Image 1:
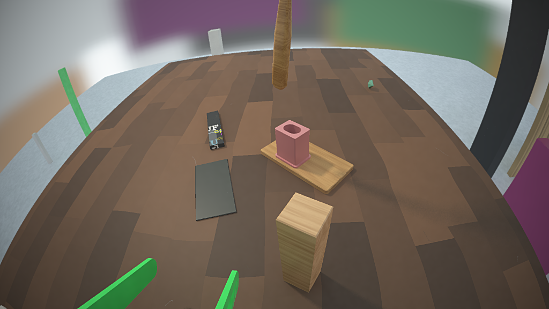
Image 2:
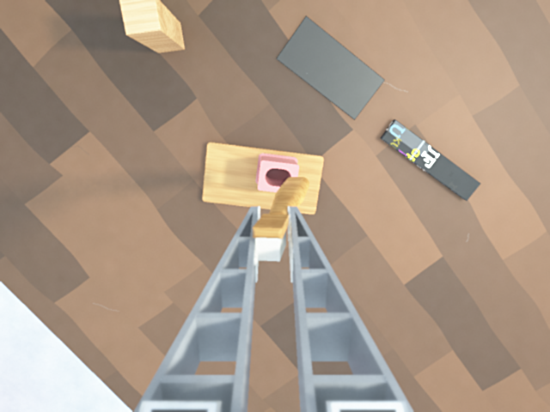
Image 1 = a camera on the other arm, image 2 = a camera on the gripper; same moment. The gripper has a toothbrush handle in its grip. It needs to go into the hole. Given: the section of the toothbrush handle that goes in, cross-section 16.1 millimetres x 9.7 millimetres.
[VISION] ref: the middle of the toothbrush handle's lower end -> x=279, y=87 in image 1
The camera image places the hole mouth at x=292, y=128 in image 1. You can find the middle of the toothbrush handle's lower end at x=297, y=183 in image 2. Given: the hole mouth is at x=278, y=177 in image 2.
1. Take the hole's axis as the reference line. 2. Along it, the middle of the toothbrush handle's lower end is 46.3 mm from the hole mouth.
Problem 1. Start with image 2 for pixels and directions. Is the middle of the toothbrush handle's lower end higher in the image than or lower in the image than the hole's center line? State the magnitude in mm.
Higher, 3.6 mm
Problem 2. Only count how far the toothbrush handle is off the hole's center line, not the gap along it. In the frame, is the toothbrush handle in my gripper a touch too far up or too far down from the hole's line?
up
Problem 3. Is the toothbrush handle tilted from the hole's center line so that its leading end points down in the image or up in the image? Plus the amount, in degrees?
Down, 1.6°
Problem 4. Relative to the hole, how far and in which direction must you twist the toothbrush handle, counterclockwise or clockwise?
Twist it 7.5° clockwise.
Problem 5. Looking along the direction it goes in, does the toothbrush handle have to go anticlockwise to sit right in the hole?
No
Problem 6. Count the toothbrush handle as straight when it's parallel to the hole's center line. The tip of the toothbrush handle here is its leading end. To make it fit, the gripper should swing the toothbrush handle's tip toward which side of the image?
Left
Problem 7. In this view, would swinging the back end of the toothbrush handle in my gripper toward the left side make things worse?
Yes
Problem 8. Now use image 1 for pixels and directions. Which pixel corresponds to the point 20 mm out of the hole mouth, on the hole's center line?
x=291, y=112
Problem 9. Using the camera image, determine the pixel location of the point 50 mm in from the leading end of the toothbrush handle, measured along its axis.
x=282, y=39
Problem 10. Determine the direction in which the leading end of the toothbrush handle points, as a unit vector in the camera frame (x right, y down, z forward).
[-0.06, 0.69, 0.72]
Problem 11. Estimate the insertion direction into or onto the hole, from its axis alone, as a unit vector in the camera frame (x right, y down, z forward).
[0.06, 0.78, 0.63]
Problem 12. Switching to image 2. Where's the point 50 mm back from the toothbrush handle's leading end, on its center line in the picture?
x=290, y=195
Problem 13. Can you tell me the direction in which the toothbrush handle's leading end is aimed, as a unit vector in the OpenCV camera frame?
[0.14, -0.20, 0.97]
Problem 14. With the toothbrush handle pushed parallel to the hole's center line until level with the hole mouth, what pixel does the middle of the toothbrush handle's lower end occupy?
x=292, y=173
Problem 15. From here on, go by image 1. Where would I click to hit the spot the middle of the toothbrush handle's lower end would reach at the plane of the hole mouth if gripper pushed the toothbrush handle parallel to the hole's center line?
x=281, y=127
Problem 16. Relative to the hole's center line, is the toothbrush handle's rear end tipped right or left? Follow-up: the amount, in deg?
Right, 6.7°
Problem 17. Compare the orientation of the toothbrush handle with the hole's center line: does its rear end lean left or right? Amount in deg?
Right, 6.7°
